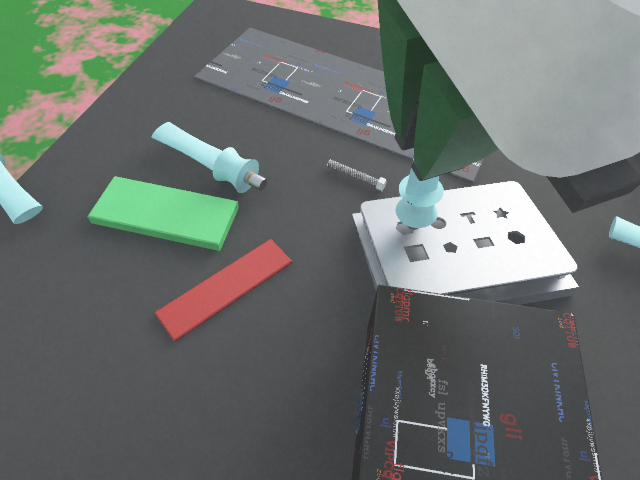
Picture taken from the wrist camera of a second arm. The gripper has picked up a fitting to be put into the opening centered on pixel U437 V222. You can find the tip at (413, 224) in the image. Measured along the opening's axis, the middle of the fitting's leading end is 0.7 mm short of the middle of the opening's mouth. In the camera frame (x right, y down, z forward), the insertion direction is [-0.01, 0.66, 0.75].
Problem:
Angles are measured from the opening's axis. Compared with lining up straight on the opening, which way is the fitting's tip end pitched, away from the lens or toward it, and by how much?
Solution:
Away from the lens, 7°
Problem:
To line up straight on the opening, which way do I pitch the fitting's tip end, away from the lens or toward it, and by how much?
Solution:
Toward the lens, 7°
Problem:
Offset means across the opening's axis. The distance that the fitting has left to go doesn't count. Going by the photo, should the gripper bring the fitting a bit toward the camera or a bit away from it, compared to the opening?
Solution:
A bit away from the camera, 5.3 mm.
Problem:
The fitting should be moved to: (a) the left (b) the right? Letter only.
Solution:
b
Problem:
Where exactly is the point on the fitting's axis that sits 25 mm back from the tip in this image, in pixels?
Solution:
(421, 188)
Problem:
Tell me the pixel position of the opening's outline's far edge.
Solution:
(439, 217)
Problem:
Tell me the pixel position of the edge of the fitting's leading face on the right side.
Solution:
(420, 225)
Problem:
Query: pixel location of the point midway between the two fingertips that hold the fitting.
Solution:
(428, 152)
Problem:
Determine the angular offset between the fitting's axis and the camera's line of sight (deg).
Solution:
37°
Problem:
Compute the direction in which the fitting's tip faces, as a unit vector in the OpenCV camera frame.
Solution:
[0.04, 0.56, 0.83]
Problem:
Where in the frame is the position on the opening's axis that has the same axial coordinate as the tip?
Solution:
(438, 221)
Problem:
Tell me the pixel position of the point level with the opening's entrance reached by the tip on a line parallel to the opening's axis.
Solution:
(413, 225)
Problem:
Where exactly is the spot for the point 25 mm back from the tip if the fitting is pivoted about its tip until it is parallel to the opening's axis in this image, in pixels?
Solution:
(423, 183)
